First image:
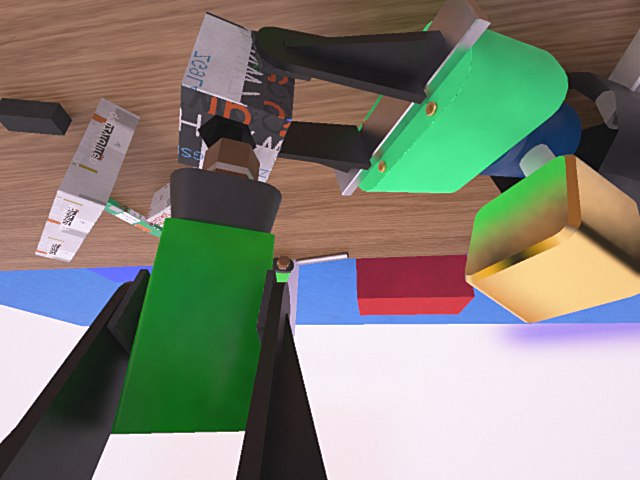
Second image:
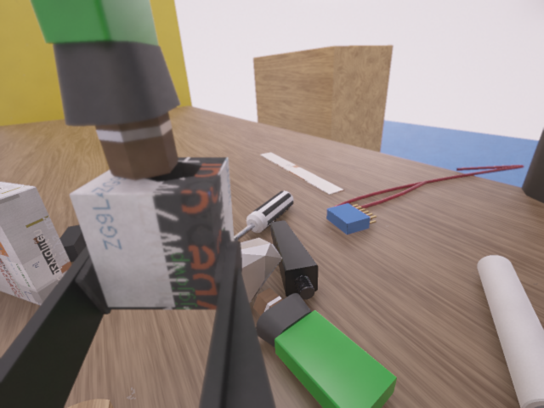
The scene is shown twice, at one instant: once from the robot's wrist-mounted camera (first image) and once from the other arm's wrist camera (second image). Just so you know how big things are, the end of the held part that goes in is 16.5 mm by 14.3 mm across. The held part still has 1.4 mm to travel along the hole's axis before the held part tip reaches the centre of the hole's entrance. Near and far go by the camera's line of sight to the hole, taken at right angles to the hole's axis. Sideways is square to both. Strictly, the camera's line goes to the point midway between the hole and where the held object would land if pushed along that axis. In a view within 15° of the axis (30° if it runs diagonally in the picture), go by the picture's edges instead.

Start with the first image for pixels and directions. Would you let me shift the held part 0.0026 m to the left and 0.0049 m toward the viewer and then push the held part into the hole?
Not yet. Tilt the held part's back end 3° toward the viewer, pivoting on its tip. Roll it 3° clockwise, as seen from its back end. Then make that move, and slide it straight in.
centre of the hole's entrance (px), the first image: (227, 138)
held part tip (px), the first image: (233, 155)
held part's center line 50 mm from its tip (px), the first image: (208, 317)
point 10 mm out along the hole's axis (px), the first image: (222, 164)
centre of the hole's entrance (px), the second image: (170, 170)
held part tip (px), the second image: (147, 169)
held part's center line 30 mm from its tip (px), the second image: (110, 33)
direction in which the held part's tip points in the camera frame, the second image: [0.05, 0.89, 0.46]
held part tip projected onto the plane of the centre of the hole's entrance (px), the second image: (148, 174)
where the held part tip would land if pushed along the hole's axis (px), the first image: (234, 152)
